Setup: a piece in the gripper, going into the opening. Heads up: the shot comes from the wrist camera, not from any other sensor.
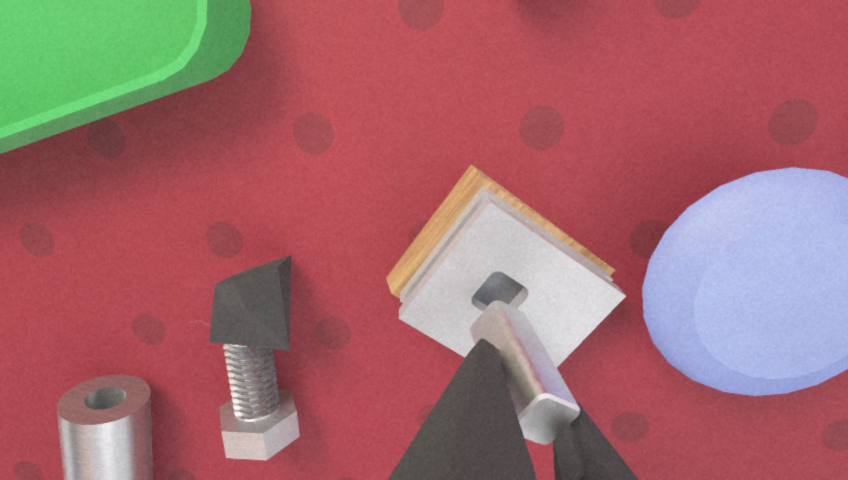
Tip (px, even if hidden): (497, 322)
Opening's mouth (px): (499, 296)
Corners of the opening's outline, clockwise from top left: (496, 267), (532, 291), (503, 324), (467, 302)
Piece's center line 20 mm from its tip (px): (521, 373)
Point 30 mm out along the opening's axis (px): (519, 358)
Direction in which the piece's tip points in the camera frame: [-0.18, -0.48, 0.86]
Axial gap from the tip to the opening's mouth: 9.0 mm
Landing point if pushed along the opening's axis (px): (492, 306)
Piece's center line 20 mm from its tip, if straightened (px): (509, 366)

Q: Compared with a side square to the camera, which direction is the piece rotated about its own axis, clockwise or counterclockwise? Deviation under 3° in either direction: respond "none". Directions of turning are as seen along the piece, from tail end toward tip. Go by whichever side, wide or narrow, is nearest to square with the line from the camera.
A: Counterclockwise

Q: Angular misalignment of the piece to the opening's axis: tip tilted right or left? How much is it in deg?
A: 7° left

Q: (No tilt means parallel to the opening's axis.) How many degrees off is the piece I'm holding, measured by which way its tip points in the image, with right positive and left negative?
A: -7°

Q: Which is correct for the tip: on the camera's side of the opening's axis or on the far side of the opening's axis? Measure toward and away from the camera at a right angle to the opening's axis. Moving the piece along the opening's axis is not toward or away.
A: Far side

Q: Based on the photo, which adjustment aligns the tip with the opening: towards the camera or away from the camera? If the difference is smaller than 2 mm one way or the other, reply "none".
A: Towards

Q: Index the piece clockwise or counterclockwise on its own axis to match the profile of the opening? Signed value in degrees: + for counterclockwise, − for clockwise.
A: -1

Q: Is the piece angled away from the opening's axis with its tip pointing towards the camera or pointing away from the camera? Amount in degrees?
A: 9° towards
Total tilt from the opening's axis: 11°
